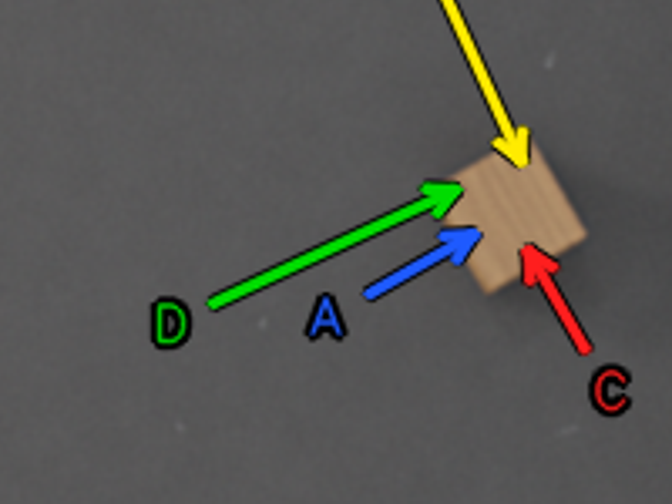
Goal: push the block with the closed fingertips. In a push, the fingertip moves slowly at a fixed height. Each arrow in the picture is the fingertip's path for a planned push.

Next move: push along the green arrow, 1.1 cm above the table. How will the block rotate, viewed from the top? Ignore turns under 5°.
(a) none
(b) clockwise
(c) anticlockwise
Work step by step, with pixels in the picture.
The push goes from (213, 303) to (455, 189).
In the picture, it goes mostly right.
The center of mass is at (506, 216).
The push's line passes above the center of mass.
Pushing right, above the center of mass, turns it clockwise.
Answer: b
